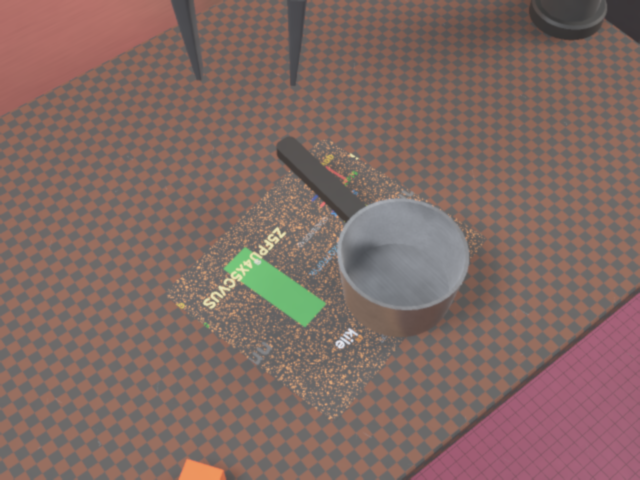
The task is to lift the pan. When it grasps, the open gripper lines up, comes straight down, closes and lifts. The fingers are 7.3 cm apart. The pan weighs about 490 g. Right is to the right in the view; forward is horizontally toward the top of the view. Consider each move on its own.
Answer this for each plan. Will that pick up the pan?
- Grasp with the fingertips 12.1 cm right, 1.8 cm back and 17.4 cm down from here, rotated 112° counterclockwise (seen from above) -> Yes.
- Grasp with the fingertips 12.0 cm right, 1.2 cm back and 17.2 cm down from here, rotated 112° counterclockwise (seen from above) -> Yes.
